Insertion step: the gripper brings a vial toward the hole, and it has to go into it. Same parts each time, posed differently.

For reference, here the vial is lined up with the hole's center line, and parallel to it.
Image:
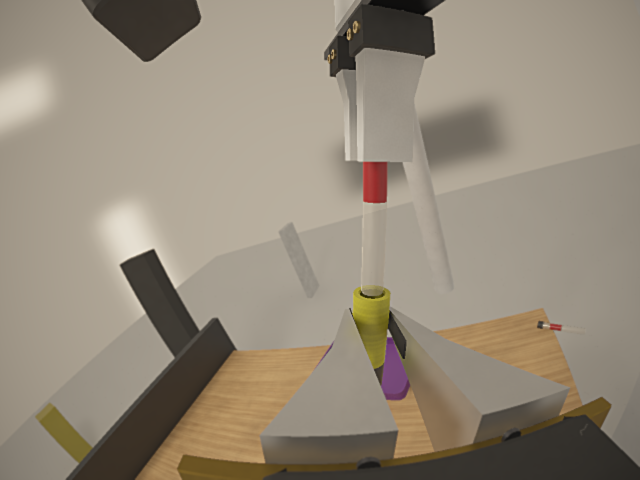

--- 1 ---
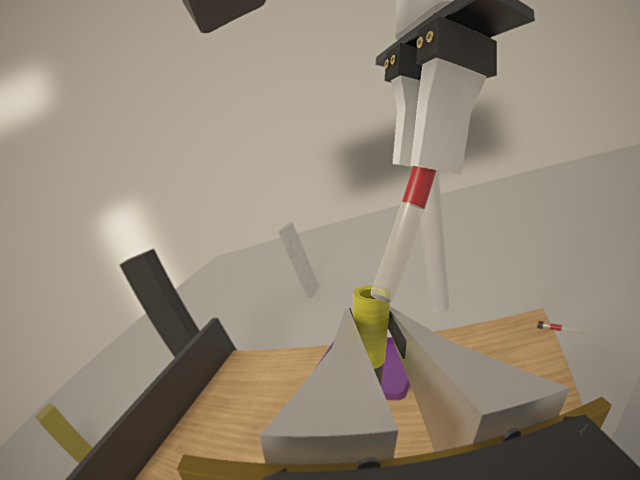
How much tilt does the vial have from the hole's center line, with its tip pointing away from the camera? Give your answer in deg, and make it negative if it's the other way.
-13
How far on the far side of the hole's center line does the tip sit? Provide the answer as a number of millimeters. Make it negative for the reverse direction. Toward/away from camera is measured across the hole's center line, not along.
-9.6
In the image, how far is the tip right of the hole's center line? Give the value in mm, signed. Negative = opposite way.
4.4
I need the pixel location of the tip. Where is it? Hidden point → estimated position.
[381, 298]
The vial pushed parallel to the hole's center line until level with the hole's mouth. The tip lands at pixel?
[380, 302]

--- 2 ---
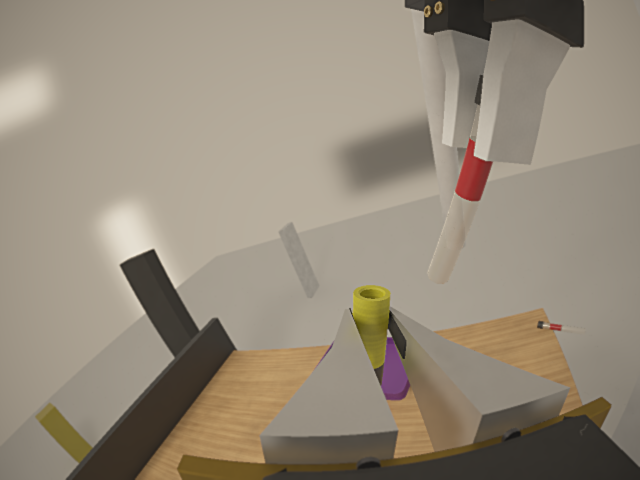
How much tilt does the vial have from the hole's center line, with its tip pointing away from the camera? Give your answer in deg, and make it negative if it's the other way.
20
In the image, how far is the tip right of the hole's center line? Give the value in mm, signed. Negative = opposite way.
30.8
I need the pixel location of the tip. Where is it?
[437, 276]
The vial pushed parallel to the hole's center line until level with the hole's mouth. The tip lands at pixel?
[435, 297]

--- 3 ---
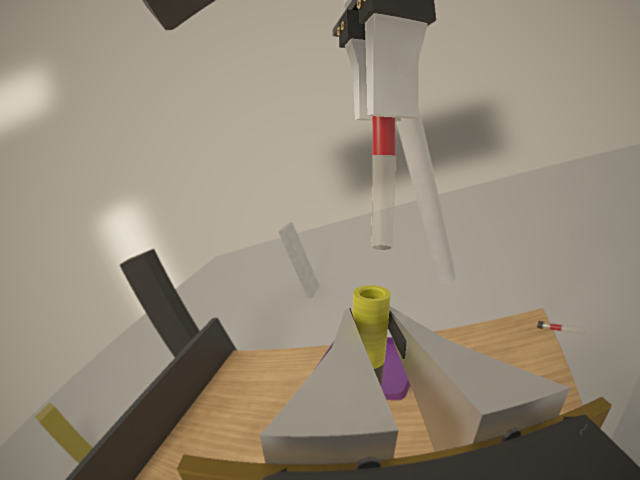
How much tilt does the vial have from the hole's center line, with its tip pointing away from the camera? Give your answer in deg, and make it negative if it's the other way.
-4
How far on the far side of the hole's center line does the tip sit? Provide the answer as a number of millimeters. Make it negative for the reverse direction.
7.3
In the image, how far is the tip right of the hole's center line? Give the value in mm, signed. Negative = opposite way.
3.8
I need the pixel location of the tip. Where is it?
[381, 247]
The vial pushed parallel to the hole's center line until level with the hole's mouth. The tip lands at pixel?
[380, 286]

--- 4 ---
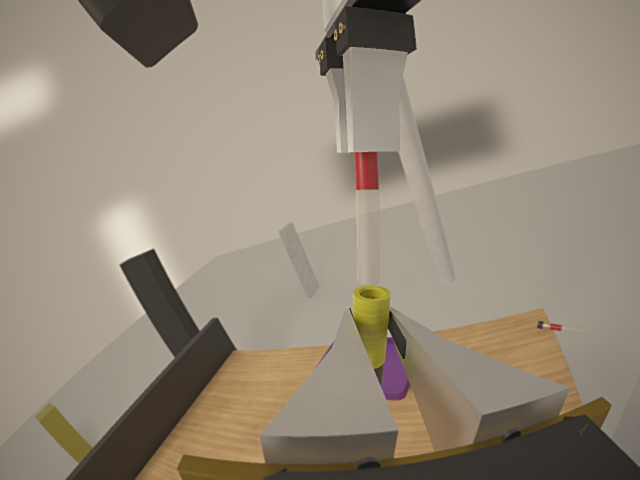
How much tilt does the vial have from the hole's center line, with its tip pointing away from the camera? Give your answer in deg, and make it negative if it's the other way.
-9
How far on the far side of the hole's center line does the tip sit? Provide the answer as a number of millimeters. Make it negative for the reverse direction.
-0.4
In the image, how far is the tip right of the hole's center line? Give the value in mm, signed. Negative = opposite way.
-1.7
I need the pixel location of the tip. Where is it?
[368, 282]
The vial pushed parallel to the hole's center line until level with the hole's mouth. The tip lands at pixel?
[368, 292]

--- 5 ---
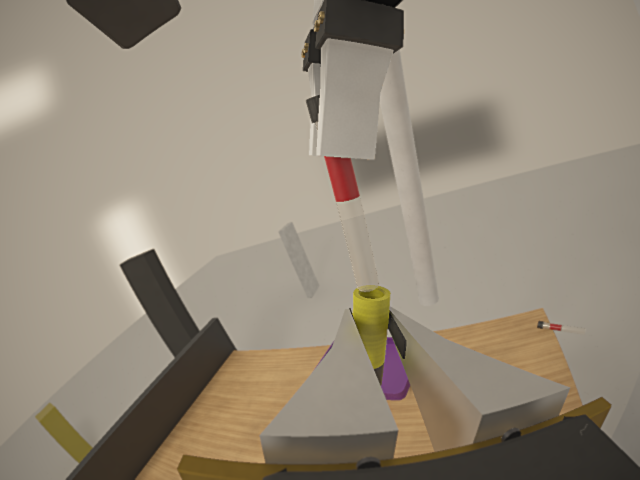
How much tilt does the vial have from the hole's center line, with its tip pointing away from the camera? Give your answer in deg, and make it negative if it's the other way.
5
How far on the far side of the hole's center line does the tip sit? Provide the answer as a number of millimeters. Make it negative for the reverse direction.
-0.8
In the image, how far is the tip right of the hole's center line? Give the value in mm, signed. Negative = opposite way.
-1.9
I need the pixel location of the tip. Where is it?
[368, 286]
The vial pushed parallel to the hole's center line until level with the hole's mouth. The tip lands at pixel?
[368, 293]

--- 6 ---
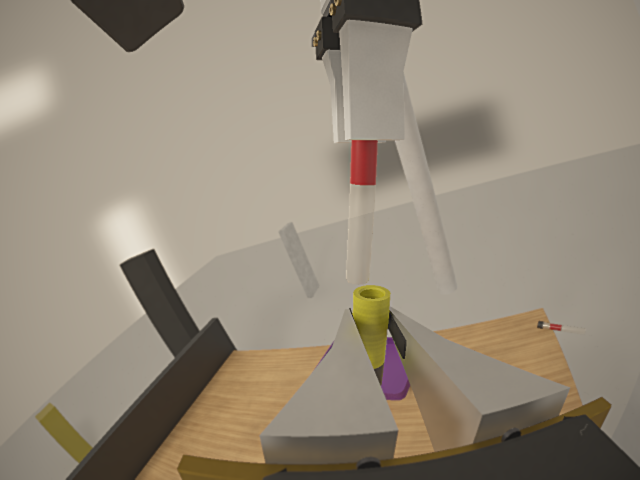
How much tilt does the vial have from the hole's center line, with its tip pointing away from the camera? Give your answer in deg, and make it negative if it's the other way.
1
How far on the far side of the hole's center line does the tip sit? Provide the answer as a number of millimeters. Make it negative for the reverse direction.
-5.8
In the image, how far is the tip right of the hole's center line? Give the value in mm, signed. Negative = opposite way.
-7.1
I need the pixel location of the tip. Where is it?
[357, 280]
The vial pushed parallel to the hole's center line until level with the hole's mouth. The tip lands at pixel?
[356, 297]

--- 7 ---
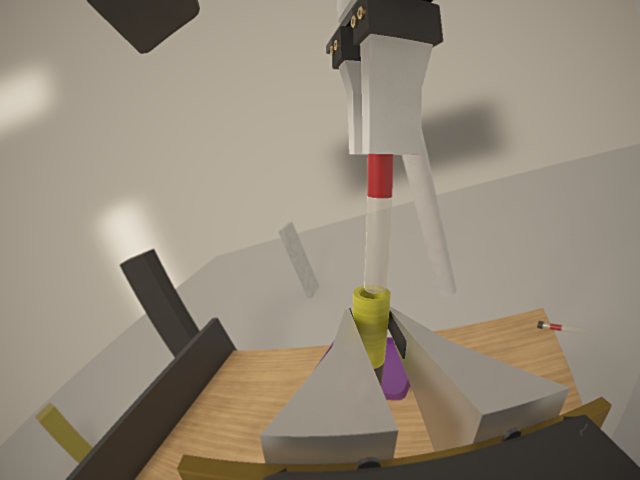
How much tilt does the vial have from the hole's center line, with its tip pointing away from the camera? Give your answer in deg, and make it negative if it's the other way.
2
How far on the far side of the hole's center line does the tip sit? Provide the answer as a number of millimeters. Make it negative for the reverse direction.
-3.5
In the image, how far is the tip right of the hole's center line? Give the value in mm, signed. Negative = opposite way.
1.5
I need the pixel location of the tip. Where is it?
[375, 289]
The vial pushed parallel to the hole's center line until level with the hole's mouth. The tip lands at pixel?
[374, 296]
